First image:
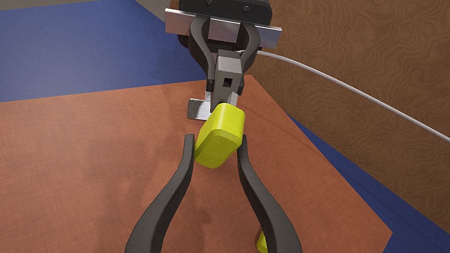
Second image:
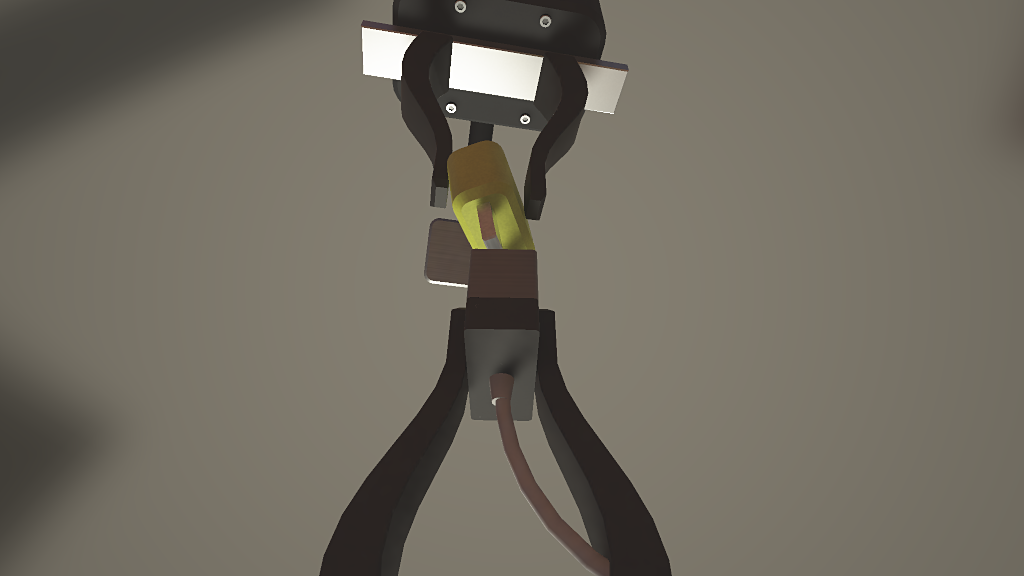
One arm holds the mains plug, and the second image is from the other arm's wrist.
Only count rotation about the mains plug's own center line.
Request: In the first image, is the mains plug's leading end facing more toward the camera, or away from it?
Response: away
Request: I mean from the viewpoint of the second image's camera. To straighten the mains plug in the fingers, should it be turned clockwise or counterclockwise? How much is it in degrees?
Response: clockwise, 26 degrees
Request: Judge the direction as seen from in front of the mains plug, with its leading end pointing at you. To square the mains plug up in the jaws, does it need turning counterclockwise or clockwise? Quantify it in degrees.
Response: clockwise, 26 degrees
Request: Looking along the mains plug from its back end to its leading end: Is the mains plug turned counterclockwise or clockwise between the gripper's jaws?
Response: clockwise
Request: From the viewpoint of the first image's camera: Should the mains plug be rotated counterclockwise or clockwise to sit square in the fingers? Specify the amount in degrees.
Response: counterclockwise, 26 degrees
